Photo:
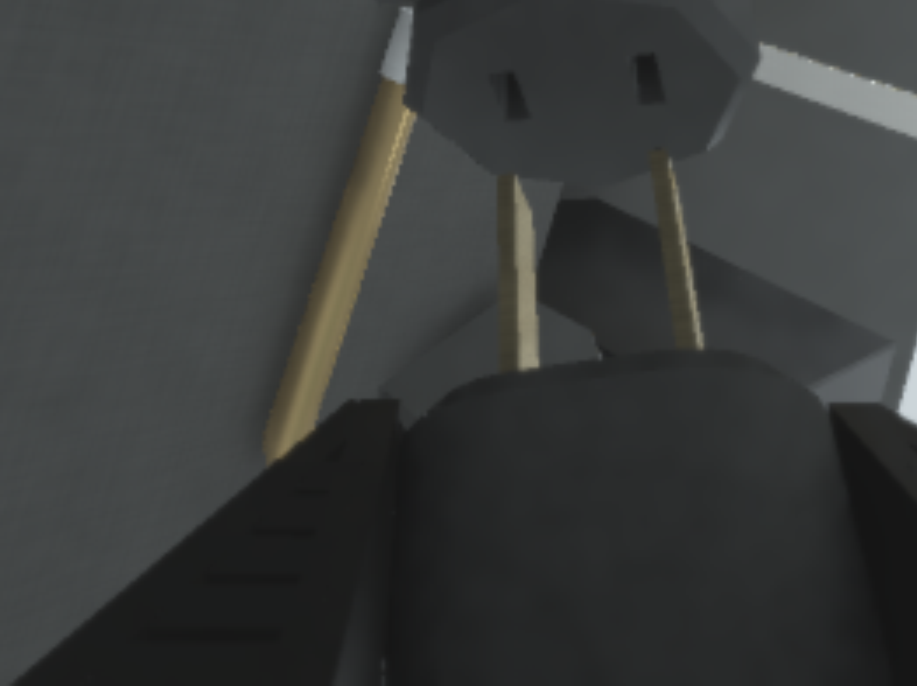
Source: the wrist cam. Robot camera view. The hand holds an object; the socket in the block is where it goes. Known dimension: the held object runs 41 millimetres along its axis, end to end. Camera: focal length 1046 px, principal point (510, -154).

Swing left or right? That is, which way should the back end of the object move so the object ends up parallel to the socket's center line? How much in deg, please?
3 degrees left

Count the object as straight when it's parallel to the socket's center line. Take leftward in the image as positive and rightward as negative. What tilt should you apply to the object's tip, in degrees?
-3°

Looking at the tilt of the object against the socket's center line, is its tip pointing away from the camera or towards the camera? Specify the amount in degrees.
1 degree away

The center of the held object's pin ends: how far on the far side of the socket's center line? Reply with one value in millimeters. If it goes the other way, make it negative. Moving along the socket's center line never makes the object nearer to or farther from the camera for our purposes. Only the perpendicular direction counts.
0

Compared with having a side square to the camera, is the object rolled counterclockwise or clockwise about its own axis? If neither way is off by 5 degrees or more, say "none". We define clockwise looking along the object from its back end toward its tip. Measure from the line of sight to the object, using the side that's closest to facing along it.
Counterclockwise

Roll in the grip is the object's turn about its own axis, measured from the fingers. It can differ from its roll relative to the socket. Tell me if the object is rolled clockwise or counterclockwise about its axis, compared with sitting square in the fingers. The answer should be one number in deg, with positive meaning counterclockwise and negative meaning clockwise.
16
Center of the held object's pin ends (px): (588, 180)
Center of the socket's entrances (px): (577, 88)
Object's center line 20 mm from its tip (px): (610, 433)
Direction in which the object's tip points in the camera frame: [-0.02, -0.63, 0.78]
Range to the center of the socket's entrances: 9.8 cm
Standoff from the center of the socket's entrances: 9 mm
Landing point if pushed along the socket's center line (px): (584, 88)
